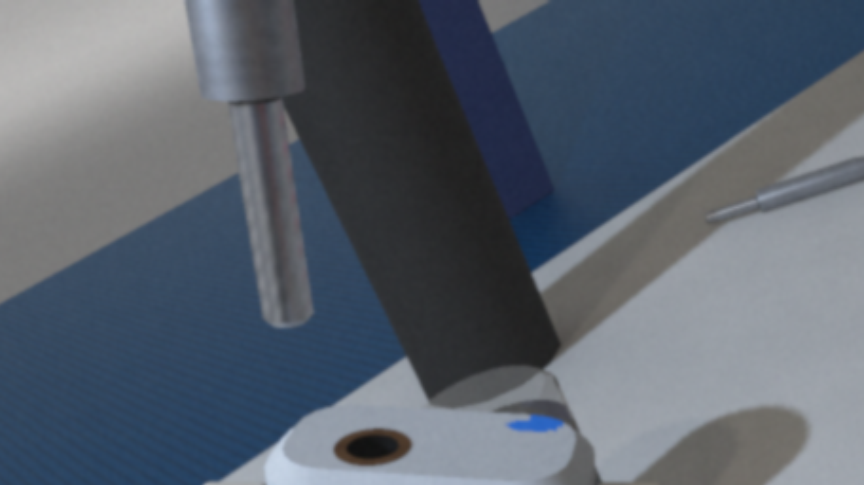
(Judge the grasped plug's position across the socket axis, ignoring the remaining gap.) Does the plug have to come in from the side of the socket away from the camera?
Yes

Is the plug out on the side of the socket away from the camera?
Yes

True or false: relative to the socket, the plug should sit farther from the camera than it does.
False

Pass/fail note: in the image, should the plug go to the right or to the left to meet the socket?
To the right

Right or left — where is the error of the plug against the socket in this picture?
Left

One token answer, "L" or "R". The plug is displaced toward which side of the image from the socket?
L

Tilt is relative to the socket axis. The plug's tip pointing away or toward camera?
toward

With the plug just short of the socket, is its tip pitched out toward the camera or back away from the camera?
Out toward the camera

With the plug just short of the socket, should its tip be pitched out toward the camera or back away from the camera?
Back away from the camera
